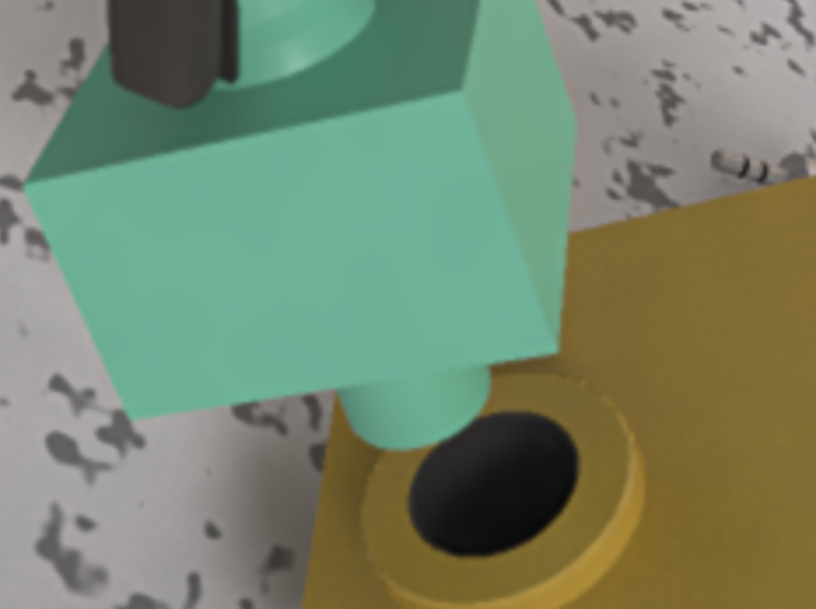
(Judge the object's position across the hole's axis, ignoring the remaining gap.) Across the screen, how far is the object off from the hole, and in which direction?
2 mm to the left
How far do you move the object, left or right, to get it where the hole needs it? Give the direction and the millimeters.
2 mm right
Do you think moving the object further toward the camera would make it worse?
No
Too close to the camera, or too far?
Too far.
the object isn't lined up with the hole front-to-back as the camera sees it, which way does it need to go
forward, toward the camera
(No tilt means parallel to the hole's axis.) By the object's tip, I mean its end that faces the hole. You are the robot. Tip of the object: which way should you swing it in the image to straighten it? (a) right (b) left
a
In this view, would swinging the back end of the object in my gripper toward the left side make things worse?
No
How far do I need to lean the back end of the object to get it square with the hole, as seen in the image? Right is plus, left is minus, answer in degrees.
-6°
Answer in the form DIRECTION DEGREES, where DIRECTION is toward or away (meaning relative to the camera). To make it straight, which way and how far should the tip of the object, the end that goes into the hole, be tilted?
away 6
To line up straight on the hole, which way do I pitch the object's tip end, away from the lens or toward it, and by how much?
Away from the lens, 6°
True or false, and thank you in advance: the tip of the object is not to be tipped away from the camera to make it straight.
False
